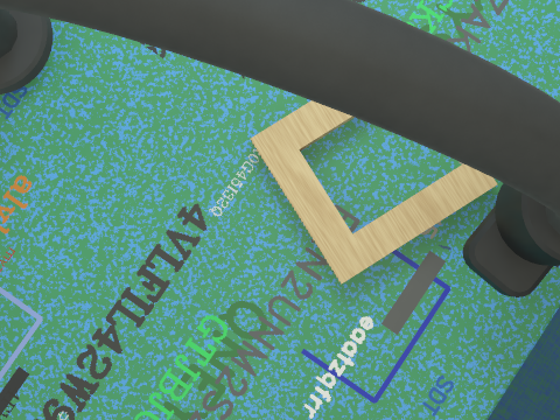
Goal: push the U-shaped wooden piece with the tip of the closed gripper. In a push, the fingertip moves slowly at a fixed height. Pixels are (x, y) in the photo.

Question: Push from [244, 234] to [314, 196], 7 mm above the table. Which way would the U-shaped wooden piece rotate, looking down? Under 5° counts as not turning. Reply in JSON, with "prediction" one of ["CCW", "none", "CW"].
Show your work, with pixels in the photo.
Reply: In the photo, it goes mostly right.
The center of mass is at [359, 170].
The push's line passes through the center of mass.
Pushing right, through the center of mass, slides it with almost no turn.
Answer: {"prediction": "none"}
